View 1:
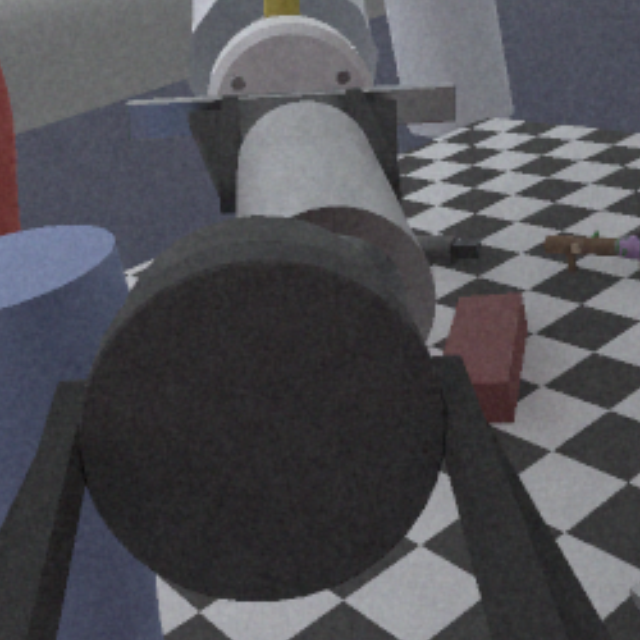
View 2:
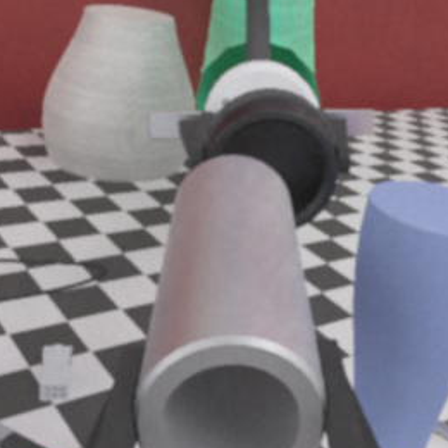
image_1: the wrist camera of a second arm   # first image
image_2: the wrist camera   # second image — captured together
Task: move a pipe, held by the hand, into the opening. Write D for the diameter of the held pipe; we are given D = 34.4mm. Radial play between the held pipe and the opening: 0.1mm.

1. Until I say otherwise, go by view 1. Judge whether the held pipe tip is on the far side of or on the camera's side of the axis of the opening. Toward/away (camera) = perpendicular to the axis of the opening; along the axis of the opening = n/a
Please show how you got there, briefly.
View 1: tip at (335, 304), opening at (261, 356)
View 2: tip at (232, 210), opening at (272, 174)
Let g be the gap along the axis, d the offset away from view 1's camera, and s the offset to the right in view 1
s ≈ 12.7 mm
In view 1 it looks 8.0 mm out along the axis: 0.41 g - 0.91 d + 0.09 s = 8.0
In view 2 it looks 8.9 mm out along the axis: 0.36 g + 0.91 d - 0.18 s = 8.9
Solving: g = 23.4 mm, d = 3.0 mm
Final answer: far side
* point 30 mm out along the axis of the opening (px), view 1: (258, 283)
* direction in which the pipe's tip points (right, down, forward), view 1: [0.06, 0.17, -0.98]
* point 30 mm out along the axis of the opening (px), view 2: (277, 212)
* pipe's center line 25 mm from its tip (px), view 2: (232, 248)
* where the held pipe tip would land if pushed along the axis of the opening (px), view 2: (233, 181)
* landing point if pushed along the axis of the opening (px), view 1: (348, 363)
